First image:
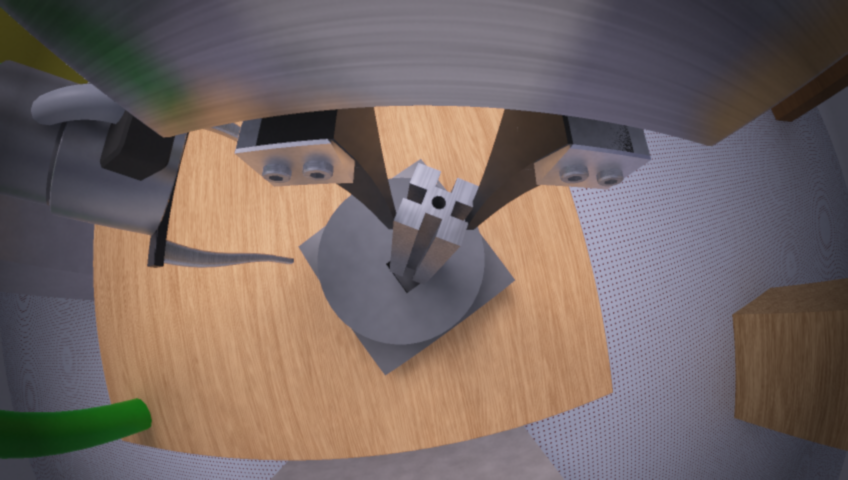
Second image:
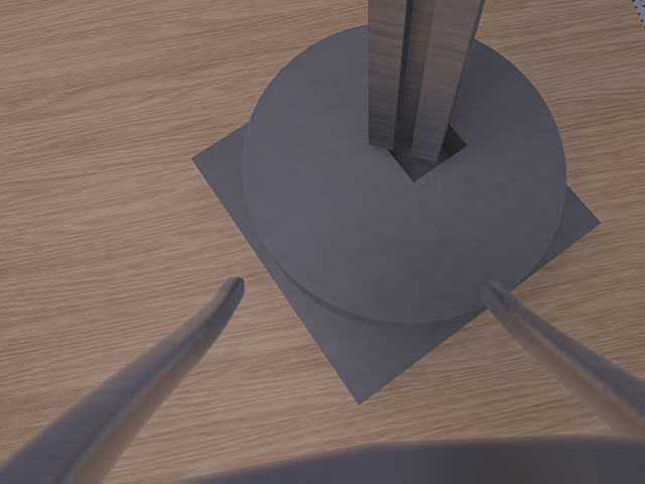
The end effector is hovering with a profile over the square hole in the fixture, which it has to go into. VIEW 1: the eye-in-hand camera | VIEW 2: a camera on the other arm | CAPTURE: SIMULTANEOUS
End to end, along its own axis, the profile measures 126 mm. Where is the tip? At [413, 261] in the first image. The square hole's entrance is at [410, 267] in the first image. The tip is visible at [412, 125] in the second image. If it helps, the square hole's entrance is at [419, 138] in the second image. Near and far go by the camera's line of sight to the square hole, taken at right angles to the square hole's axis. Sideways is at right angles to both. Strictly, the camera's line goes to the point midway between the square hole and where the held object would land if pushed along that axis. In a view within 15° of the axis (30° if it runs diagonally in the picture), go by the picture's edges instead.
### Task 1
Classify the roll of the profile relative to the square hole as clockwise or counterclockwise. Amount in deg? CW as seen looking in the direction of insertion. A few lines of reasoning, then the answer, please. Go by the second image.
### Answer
Across its tip, its midline runs from [379, 116] to [445, 133]
Matched to the square hole, that would run from [390, 103] to [434, 148]
So it's rolled about 34° counterclockwise
Final answer: 34° counterclockwise
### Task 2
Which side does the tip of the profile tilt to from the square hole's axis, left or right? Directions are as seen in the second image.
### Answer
right
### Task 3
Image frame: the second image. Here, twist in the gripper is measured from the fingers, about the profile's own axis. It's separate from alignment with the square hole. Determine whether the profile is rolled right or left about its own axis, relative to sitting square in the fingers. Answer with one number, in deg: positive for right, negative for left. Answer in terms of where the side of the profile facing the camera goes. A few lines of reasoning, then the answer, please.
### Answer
Across its tip, its midline runs from [379, 116] to [445, 133]
Square in the fingers, that would run from [377, 126] to [447, 124]
So it's rolled about 20° left
Final answer: -20
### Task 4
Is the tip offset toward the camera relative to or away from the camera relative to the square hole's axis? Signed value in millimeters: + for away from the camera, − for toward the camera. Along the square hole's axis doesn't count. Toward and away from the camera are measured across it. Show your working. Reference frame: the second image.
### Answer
Tip at [412, 125], square hole at [419, 138]
Gap along the axis ≈ 7.2 mm
Pushed straight in, it lands at [409, 133]
Its miss has a component of 1.2 px away from the camera
Scale that way ≈ 2.01 px/mm
Offset = 1.2 / 2.01 = 0.6 mm
Final answer: 0.6
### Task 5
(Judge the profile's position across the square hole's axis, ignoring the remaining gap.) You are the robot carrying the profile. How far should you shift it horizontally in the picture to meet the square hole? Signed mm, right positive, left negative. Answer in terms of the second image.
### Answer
+5.3 mm
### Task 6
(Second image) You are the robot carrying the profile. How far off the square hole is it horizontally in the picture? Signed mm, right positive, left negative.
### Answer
-5.3 mm
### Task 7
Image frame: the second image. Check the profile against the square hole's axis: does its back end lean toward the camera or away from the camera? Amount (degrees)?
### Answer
6° away
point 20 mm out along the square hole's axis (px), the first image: [409, 265]
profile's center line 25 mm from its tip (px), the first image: [416, 254]
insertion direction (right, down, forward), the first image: [0.03, 0.15, 0.99]
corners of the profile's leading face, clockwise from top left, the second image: [390, 91], [455, 106], [435, 162], [368, 144]
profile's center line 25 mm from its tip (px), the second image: [418, 84]
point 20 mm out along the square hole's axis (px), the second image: [429, 115]
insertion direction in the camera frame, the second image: [0.02, 0.23, 0.97]
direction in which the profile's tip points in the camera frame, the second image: [0.10, 0.37, 0.92]
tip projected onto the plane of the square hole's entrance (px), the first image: [413, 262]
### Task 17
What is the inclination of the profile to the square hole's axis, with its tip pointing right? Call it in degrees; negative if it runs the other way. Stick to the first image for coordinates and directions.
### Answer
-8
